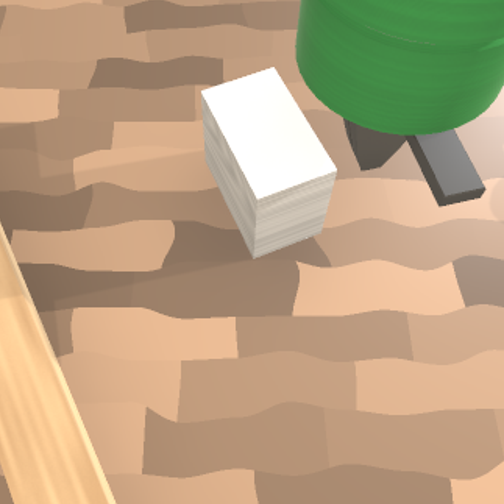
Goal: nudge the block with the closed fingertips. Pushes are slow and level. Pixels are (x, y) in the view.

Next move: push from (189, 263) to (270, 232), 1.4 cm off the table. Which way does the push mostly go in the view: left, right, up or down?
right

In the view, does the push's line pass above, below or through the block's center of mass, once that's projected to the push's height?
Below it

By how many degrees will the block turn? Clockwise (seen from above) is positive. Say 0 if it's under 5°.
-32
